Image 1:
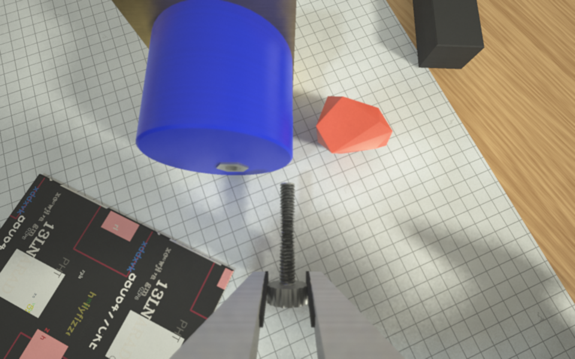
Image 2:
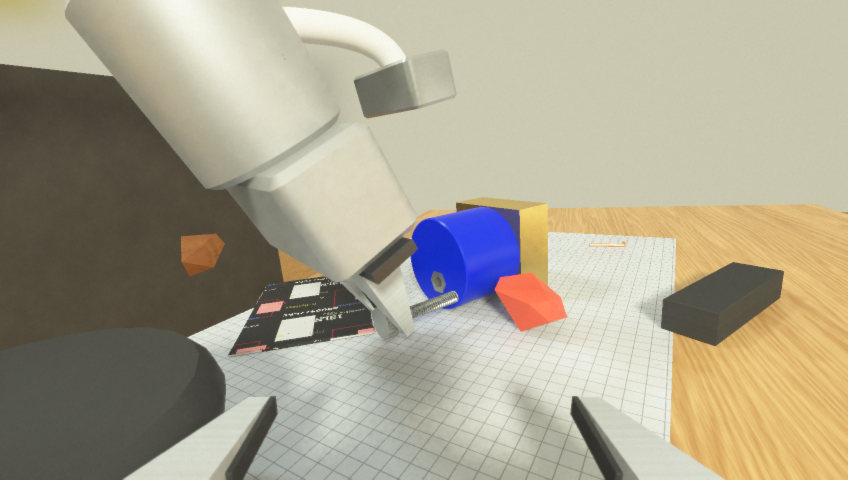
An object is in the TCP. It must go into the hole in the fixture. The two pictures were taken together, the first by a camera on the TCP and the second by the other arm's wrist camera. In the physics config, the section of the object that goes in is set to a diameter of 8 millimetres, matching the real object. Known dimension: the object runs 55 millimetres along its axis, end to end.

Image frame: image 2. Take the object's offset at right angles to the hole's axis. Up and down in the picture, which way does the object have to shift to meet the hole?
Up
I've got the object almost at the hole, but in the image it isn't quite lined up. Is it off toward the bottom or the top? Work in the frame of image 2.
bottom
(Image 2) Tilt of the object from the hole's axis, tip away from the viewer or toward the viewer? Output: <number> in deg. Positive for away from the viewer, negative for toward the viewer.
0
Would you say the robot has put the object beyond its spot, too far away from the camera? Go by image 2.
No
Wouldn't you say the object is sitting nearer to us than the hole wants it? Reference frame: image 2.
Yes
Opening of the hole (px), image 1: [232, 168]
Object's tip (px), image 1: [287, 183]
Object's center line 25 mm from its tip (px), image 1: [287, 233]
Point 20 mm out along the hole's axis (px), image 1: [230, 206]
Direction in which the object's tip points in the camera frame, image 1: [0.00, -0.98, 0.21]
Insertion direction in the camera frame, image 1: [0.00, -0.98, 0.21]
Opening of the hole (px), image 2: [437, 282]
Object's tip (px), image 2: [454, 296]
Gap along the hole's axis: 8.2 mm
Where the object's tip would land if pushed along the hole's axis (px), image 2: [464, 292]
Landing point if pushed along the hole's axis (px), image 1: [287, 168]
